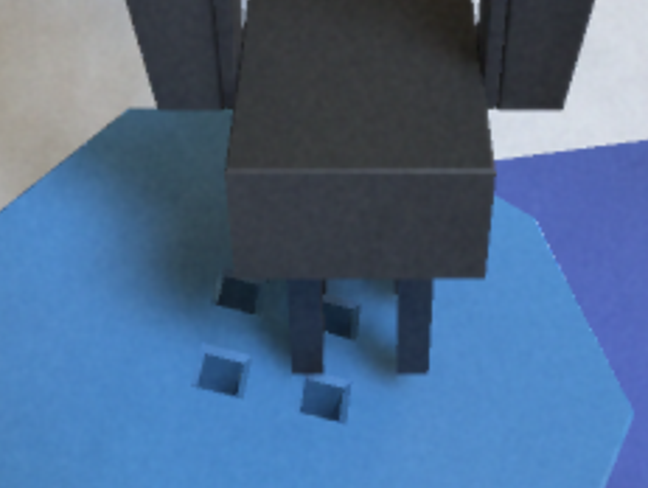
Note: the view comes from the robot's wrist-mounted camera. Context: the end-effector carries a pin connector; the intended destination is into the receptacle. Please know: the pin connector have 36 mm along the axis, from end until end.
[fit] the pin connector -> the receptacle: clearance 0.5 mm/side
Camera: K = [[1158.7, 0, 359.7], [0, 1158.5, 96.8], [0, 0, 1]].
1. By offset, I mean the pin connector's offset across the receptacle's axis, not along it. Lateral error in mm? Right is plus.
7 mm

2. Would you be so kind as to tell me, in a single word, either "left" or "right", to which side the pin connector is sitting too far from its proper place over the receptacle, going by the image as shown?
right

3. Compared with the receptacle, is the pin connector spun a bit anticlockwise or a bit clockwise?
anticlockwise

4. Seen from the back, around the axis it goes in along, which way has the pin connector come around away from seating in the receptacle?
Counterclockwise

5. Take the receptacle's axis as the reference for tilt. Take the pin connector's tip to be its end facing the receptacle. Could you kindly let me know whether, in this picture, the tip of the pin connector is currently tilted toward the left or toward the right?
The tip is tilted toward the right.

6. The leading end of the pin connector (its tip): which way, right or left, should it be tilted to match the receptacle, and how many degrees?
Left, 15.4°

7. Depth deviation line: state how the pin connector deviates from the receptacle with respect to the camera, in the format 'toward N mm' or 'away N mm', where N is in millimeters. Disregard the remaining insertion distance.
away 5 mm

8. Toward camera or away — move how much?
5 mm toward the camera.

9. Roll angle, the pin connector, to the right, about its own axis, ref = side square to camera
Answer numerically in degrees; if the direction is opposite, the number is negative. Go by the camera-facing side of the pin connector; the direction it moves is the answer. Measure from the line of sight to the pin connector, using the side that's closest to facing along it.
0.0

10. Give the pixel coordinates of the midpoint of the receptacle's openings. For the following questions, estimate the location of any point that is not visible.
(287, 303)

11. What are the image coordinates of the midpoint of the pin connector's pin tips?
(360, 284)

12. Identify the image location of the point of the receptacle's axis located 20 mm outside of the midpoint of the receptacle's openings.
(329, 191)

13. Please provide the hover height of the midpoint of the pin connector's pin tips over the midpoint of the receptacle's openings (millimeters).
3

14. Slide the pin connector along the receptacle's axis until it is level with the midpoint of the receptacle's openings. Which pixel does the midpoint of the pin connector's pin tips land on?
(354, 296)
